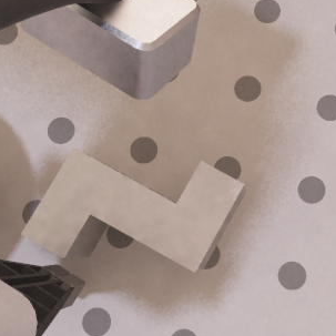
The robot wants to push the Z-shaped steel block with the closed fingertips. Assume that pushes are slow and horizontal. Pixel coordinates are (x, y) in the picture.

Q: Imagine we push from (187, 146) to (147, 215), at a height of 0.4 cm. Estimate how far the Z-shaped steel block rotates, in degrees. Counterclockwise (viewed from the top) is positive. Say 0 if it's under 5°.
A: 0
